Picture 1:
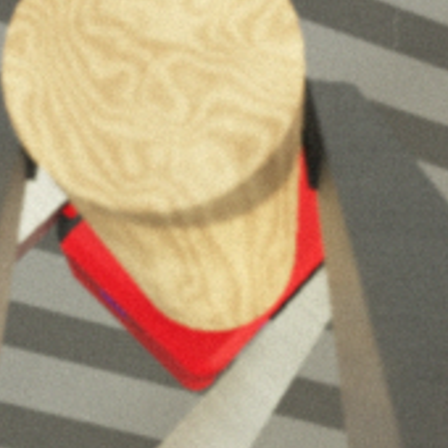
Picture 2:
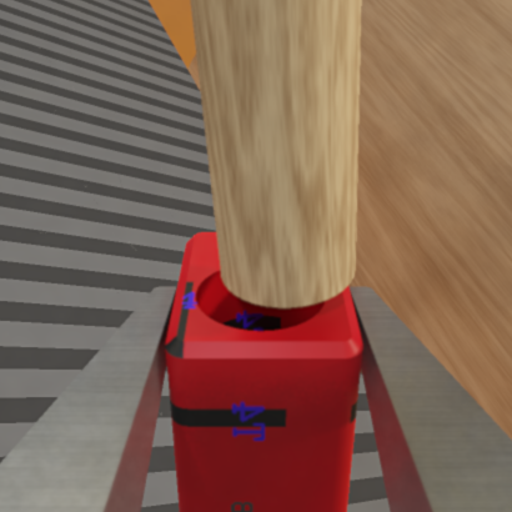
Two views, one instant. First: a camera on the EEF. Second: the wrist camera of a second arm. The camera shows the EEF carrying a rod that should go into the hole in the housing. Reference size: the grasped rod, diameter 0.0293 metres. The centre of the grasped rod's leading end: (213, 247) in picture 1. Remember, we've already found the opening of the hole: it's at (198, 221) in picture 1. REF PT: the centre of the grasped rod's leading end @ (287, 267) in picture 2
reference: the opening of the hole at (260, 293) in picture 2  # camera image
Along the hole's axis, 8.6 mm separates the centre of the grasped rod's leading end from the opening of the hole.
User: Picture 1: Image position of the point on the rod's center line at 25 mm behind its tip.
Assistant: (205, 225)
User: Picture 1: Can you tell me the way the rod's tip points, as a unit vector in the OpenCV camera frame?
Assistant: [0.09, 0.34, 0.94]
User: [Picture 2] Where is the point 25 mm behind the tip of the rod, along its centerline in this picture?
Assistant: (282, 161)
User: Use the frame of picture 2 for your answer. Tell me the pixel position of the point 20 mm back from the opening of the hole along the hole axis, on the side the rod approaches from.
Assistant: (260, 214)
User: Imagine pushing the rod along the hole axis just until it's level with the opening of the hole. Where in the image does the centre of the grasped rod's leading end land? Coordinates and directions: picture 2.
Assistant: (286, 300)
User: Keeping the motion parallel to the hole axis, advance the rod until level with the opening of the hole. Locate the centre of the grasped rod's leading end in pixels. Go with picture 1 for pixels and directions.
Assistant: (211, 254)
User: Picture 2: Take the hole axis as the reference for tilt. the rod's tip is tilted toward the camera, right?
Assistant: no
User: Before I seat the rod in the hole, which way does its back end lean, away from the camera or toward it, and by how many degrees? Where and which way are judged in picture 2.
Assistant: Toward the camera, by 3.8 degrees.
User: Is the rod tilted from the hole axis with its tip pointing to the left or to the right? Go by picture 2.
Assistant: right
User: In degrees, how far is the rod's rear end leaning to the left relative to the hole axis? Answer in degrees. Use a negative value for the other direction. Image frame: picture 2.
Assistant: 3.6
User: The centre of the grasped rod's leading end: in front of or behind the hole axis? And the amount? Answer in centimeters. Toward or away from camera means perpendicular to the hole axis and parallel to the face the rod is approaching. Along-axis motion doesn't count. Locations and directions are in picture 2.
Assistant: 0.3 cm in front
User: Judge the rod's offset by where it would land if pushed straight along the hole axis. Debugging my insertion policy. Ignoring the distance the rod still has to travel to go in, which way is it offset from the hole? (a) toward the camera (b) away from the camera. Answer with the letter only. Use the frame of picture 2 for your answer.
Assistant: a
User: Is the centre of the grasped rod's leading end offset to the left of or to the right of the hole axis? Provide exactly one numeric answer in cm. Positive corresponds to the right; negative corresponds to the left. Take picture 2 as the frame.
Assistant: 0.6
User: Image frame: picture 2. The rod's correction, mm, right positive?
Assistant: -6 mm
